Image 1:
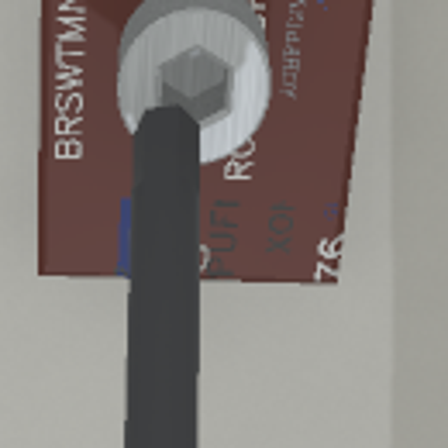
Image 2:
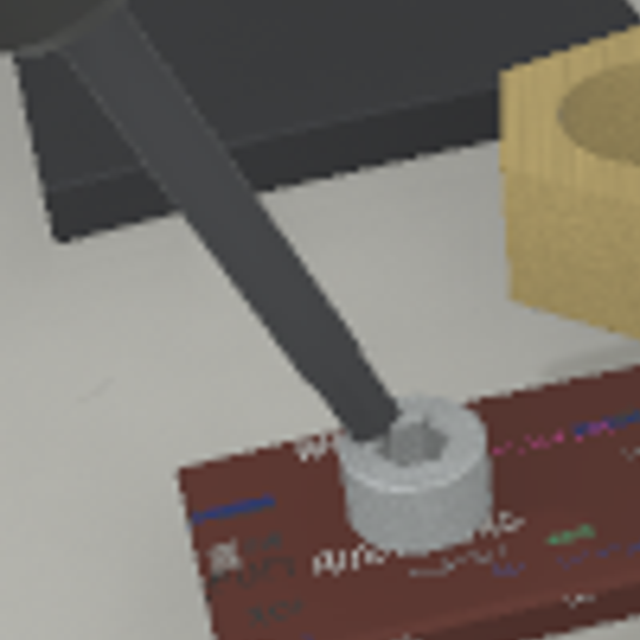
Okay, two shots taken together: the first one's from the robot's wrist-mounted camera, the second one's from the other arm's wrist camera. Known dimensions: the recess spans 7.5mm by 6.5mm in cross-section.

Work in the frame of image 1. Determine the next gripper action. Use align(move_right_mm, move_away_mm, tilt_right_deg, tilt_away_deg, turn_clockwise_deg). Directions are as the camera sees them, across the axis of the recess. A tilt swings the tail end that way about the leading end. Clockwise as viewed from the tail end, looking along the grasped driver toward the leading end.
align(2.9, -3.0, 2, -21, -18)

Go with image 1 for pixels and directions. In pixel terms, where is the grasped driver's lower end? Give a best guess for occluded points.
(166, 127)

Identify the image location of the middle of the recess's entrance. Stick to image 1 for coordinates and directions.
(194, 90)

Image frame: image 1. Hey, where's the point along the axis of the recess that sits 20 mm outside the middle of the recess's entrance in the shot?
(198, 170)

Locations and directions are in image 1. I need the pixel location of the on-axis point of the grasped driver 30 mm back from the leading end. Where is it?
(162, 357)

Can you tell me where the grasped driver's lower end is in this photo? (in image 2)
(375, 422)

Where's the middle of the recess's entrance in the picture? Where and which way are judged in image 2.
(411, 439)

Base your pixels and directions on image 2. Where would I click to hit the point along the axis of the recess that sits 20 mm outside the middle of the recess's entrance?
(393, 285)

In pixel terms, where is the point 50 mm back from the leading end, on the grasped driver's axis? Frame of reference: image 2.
(127, 77)

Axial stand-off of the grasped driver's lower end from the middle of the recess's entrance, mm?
1.1 mm

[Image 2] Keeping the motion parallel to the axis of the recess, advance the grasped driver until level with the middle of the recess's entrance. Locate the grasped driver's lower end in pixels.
(376, 431)

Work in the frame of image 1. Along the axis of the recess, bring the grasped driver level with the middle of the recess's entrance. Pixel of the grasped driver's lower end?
(166, 122)

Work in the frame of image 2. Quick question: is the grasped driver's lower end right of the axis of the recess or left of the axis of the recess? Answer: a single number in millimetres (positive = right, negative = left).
-3.6

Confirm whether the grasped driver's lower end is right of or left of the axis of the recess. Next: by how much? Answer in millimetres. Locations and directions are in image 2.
Left, 3.6 mm

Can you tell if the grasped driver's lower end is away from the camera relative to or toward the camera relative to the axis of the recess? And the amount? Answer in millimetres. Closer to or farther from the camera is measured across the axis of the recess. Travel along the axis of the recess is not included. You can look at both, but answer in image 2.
Away, 2.1 mm

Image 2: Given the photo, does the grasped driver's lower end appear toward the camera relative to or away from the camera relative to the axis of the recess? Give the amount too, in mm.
Away, 2.1 mm
